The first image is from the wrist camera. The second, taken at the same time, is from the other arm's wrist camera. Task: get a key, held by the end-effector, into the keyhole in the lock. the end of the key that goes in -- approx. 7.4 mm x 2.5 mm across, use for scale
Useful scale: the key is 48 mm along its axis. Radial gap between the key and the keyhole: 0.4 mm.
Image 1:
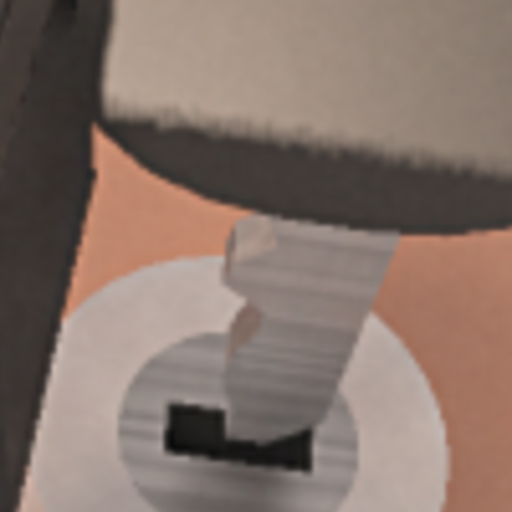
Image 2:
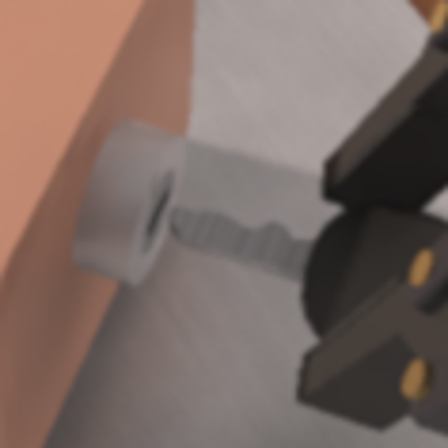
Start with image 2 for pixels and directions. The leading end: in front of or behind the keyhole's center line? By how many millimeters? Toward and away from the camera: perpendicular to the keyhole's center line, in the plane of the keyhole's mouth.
0.0 mm
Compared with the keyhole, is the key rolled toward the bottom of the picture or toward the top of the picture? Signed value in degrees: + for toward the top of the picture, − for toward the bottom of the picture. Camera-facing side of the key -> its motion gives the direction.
0.0
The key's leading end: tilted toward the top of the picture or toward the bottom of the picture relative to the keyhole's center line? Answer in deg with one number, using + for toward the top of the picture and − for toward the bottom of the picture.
-0.4
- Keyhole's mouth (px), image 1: [239, 437]
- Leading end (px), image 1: [246, 419]
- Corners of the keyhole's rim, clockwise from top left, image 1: [167, 401], [314, 421], [311, 474], [162, 453]
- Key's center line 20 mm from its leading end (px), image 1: [319, 213]
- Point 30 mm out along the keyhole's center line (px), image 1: [359, 111]
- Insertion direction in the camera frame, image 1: [-0.26, 0.56, 0.78]
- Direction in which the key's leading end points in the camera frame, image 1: [-0.25, 0.56, 0.79]
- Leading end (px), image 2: [170, 215]
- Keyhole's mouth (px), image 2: [158, 211]
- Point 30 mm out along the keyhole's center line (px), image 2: [350, 273]
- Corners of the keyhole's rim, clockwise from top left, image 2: [168, 183], [167, 196], [148, 238], [148, 226]
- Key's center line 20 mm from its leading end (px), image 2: [298, 255]
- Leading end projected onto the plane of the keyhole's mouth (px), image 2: [158, 211]
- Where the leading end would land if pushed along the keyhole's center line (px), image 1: [239, 437]
